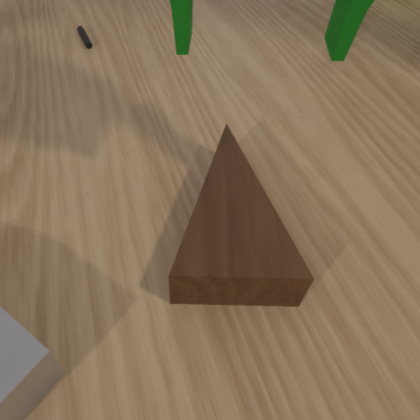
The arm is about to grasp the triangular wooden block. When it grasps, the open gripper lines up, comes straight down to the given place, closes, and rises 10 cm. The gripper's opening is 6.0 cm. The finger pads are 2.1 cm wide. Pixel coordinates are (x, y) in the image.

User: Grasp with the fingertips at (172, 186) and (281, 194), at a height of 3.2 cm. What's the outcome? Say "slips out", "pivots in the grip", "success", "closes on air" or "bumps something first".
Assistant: closes on air
